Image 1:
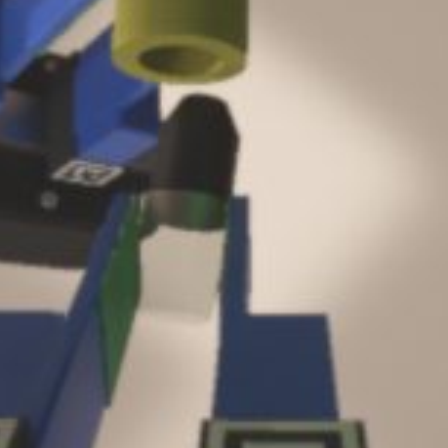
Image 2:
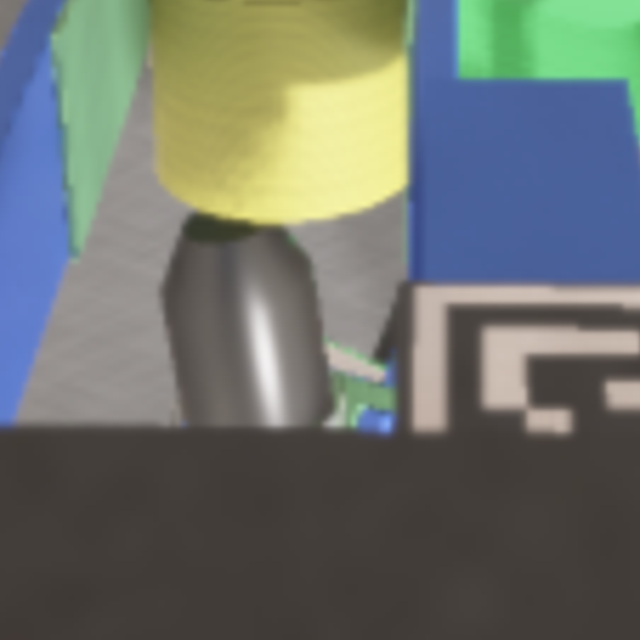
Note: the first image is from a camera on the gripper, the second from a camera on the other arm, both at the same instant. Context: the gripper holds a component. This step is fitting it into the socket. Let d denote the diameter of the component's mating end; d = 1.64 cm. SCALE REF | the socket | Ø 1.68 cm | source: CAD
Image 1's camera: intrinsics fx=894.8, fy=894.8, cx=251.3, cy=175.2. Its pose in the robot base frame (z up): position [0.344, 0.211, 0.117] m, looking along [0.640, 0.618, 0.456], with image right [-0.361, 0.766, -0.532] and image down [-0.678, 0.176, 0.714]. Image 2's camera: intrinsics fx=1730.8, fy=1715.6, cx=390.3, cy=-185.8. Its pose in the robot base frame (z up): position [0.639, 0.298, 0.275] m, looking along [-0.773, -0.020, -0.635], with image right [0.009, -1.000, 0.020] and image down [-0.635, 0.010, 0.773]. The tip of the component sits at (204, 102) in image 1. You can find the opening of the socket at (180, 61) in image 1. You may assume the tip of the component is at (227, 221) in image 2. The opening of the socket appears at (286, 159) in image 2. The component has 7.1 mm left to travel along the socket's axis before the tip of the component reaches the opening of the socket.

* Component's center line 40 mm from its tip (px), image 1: (175, 299)
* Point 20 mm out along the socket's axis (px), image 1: (176, 159)
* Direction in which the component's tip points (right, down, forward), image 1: [0.12, -0.94, 0.31]
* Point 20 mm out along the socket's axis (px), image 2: (290, 329)
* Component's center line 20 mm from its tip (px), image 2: (254, 388)
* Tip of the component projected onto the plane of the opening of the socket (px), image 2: (225, 159)
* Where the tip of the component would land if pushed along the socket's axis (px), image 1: (206, 69)
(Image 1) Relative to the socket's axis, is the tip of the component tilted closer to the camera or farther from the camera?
Farther
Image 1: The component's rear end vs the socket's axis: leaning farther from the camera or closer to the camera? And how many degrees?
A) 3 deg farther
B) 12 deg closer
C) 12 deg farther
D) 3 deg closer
D
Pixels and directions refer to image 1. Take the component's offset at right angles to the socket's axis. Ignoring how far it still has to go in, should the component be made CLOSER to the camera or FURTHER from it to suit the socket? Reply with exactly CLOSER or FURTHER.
CLOSER
